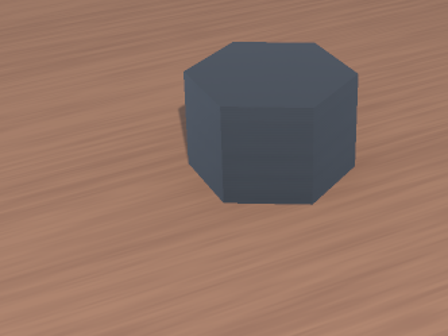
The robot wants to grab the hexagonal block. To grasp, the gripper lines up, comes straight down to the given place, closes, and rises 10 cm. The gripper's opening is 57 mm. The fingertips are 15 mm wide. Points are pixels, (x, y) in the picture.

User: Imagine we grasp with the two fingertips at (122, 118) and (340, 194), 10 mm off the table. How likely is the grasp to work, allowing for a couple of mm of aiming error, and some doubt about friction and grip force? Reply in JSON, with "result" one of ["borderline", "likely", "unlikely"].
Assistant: {"result": "borderline"}
